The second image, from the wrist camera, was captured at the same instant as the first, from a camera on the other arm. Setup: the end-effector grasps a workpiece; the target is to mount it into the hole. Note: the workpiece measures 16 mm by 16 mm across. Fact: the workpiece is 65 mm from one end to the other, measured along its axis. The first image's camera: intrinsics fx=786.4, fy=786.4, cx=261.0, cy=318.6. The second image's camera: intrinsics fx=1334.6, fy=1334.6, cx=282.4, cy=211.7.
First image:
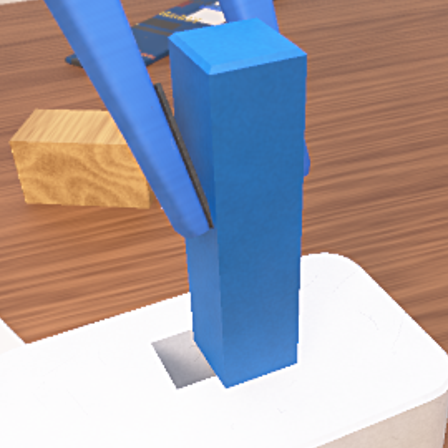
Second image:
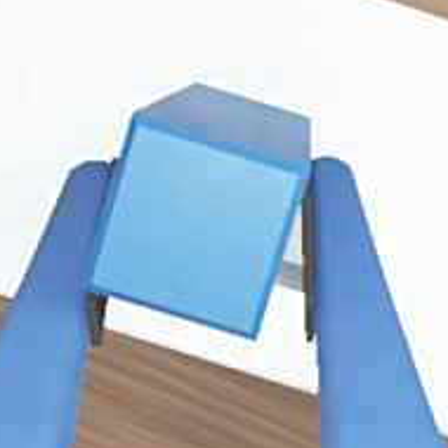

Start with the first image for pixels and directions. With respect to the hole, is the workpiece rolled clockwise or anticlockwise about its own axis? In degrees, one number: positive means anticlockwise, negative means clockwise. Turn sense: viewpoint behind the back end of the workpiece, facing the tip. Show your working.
Across its tip, its midline runs from (213, 365) to (275, 344)
Matched to the hole, that would run from (212, 365) to (275, 344)
So it's rolled about 1° anticlockwise
Answer: 1
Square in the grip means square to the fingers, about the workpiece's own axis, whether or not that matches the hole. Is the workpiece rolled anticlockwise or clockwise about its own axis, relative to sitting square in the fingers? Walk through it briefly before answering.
Across its tip, its midline runs from (213, 365) to (275, 344)
Square in the fingers, that would run from (219, 372) to (269, 338)
So it's rolled about 18° clockwise
Answer: Clockwise
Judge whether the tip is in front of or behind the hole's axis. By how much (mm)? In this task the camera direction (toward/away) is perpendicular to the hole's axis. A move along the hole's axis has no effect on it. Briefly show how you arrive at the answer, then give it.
Tip at (244, 354), hole at (198, 353)
Gap along the axis ≈ 2.6 mm
Pushed straight in, it lands at (245, 363)
Its miss has a component of 15.6 px toward the viewer
Scale that way ≈ 3.23 px/mm
Offset = 15.6 / 3.23 = 4.8 mm
Answer: In front, 4.8 mm
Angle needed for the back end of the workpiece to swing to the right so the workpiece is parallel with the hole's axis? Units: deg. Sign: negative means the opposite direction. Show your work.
Tip at (244, 354)
50 mm back along its center line: (238, 132)
If it were straight, that would be at (227, 132)
The difference has a component of 10.4 px to the right
At about 6.07 px/mm, that's 10.4 / 6.07 = 1.7 mm
Its back end leans asin(1.7 / 50) = 2° that way, so its tip points to the left
Answer: -2
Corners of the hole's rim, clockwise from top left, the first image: (150, 342), (219, 319), (249, 363), (176, 390)
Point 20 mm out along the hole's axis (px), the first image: (189, 277)
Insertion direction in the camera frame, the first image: [0.04, 0.76, 0.64]
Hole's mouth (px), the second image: (271, 223)
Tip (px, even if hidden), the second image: (236, 156)
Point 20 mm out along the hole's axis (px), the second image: (269, 252)
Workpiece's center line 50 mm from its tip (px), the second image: (207, 206)
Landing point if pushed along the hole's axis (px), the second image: (237, 153)
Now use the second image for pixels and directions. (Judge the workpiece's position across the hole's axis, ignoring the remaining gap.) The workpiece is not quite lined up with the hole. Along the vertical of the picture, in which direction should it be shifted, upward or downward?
Downward
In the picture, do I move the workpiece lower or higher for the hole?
Move it lower in the picture.
